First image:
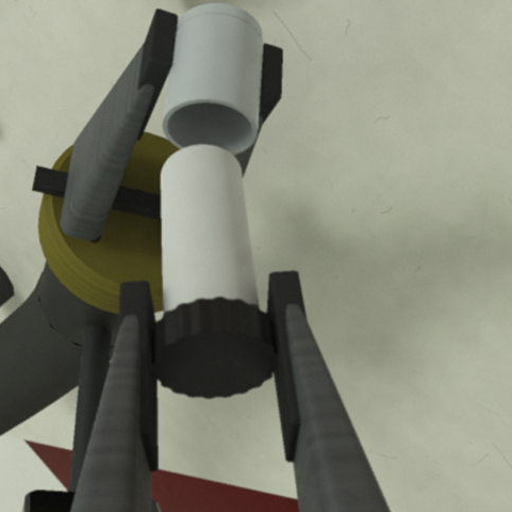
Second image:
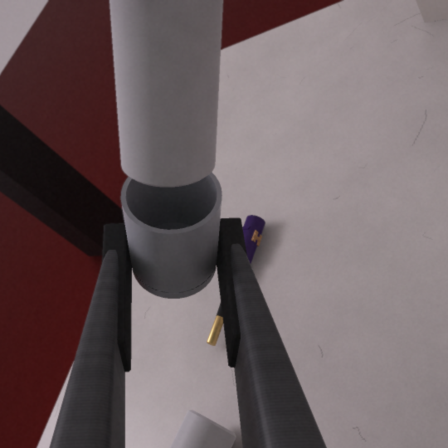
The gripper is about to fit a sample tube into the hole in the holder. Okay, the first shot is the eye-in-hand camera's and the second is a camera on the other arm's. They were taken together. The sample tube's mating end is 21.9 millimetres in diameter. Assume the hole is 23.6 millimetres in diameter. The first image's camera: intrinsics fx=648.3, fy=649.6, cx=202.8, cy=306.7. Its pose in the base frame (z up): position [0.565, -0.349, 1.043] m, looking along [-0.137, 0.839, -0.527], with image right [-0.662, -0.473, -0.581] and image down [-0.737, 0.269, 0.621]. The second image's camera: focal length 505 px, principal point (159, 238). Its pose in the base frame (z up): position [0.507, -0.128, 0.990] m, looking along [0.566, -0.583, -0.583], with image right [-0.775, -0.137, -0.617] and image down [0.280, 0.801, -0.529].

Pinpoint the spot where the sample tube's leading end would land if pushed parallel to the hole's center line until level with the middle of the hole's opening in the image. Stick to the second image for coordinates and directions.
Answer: (169, 201)

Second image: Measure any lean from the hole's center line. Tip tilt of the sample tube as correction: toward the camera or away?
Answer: As correction, the tip should be tilted 18° away from the camera.

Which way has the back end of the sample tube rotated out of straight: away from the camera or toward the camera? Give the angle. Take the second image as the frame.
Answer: Away from the camera, 18°

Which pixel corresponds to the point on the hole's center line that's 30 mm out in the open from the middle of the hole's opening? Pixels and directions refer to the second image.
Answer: (167, 98)

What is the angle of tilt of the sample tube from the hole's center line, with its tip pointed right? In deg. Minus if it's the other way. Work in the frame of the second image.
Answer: -2

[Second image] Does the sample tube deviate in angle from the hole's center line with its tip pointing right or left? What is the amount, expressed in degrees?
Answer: Left, 2°

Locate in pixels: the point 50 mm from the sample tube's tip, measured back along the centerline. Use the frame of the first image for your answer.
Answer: (212, 324)

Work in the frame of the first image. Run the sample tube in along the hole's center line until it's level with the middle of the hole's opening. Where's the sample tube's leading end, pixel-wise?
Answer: (205, 135)

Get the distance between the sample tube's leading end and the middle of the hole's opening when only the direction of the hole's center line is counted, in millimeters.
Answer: 12.7 mm

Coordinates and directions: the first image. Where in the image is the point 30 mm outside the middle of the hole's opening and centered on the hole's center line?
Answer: (200, 228)

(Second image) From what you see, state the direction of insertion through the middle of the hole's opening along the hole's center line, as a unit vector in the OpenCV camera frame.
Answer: [0.05, 0.59, 0.80]

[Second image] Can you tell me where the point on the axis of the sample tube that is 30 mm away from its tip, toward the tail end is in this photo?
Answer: (166, 32)

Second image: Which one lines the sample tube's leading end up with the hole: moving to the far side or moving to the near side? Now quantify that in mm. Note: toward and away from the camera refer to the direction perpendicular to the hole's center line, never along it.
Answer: Far side, 2.8 mm

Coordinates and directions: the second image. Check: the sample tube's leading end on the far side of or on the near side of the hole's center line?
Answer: Near side

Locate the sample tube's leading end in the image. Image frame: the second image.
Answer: (168, 166)

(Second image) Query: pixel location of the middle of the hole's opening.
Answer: (171, 193)

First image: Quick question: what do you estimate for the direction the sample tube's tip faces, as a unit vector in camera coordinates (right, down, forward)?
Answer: [-0.05, -0.80, 0.60]

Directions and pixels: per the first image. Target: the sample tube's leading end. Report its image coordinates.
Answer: (201, 174)

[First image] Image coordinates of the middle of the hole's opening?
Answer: (209, 130)
